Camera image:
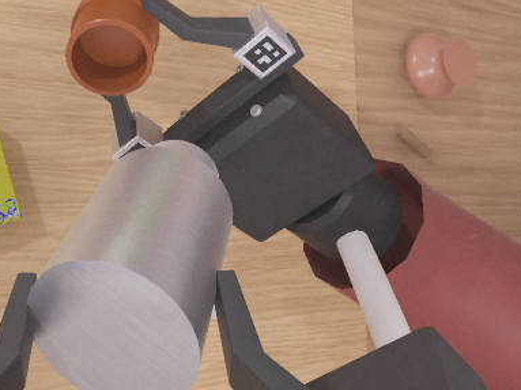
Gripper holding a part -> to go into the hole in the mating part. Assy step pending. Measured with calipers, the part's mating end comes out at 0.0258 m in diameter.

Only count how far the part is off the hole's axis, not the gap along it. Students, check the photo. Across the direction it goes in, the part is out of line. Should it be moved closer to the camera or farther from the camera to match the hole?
Closer
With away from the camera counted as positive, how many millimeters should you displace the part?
-22 mm
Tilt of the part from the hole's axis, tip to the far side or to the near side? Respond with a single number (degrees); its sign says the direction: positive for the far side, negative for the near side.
8.2
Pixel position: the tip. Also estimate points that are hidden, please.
(179, 174)
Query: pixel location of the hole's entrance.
(109, 59)
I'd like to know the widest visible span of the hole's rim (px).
76
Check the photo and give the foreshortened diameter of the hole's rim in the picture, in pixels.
66
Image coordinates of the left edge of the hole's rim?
(71, 55)
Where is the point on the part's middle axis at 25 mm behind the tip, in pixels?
(159, 220)
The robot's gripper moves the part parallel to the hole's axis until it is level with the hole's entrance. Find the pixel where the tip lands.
(179, 117)
